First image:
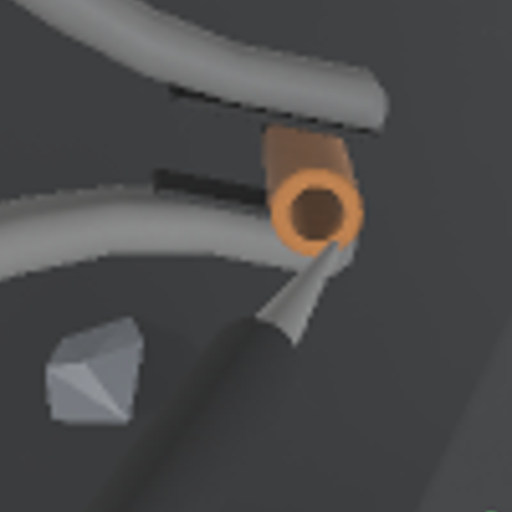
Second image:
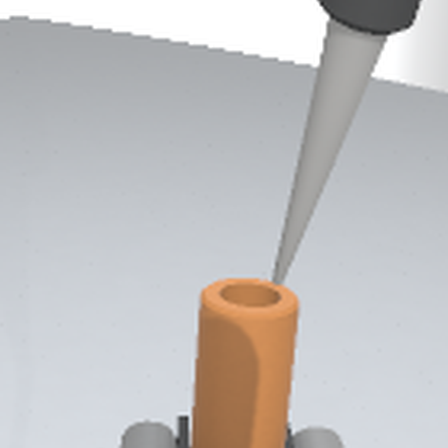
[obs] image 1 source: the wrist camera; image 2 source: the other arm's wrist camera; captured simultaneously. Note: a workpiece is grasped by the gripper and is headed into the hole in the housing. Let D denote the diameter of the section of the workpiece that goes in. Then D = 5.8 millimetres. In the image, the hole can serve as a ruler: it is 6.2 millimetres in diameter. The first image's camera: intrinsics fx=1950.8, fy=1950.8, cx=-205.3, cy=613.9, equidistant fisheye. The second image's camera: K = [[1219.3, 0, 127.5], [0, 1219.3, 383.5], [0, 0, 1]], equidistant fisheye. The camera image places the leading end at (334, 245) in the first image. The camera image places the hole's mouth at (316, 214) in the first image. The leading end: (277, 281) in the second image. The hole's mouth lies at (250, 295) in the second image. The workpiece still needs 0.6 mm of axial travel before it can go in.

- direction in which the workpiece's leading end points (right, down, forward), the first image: [0.47, -0.51, 0.72]
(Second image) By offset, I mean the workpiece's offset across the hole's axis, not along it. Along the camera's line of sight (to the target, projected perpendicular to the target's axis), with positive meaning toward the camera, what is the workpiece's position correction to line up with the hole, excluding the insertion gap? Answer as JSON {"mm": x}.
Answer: {"mm": 2.8}
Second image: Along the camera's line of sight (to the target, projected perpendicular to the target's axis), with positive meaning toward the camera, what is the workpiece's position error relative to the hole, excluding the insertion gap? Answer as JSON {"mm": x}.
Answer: {"mm": -2.8}
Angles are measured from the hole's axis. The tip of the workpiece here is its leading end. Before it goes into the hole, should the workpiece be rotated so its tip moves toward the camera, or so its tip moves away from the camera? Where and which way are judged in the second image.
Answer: It should be rotated so its tip moves toward the camera.
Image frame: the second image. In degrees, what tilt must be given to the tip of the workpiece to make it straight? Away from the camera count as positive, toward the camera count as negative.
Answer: -15°
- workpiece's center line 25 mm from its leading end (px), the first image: (273, 335)
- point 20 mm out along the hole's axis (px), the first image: (327, 267)
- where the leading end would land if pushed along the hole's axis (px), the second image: (276, 286)
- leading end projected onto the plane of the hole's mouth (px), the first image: (334, 244)
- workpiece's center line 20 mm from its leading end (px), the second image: (330, 115)
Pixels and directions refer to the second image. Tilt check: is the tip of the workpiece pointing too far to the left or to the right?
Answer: left
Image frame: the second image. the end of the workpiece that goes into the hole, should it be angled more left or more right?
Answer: right
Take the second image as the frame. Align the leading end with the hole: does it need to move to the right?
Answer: no
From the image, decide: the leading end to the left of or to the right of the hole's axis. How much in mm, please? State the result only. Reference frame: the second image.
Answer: 2.6 mm right
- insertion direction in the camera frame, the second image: [-0.03, 0.89, 0.45]
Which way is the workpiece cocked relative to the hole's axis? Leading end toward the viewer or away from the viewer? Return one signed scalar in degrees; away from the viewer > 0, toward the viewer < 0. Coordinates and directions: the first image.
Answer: -2
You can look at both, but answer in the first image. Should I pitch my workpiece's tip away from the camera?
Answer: Yes.
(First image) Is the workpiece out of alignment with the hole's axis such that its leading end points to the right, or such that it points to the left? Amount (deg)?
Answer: 18 deg right
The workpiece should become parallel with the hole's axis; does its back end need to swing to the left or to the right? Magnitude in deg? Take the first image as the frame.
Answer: 18 deg right
